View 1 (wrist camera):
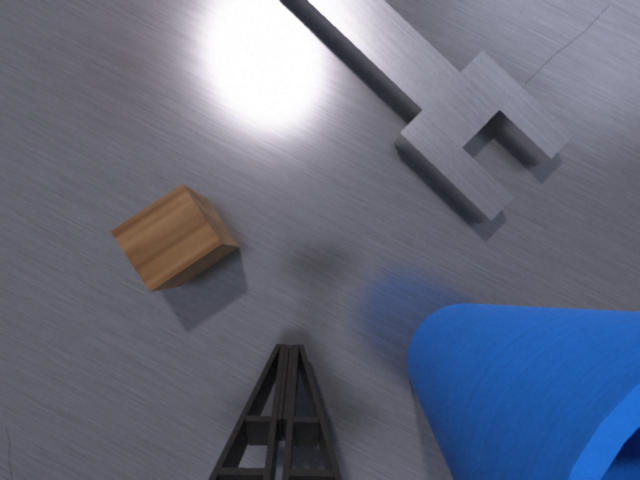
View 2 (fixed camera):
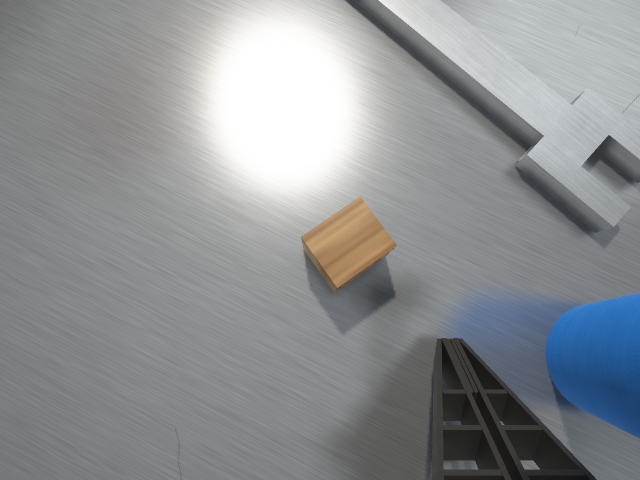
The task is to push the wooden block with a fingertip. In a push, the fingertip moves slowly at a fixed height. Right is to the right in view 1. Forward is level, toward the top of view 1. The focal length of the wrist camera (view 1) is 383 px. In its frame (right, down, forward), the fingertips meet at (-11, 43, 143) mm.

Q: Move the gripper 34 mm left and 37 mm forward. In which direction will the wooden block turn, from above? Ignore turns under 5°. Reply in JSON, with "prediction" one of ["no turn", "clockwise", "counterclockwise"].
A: {"prediction": "no turn"}
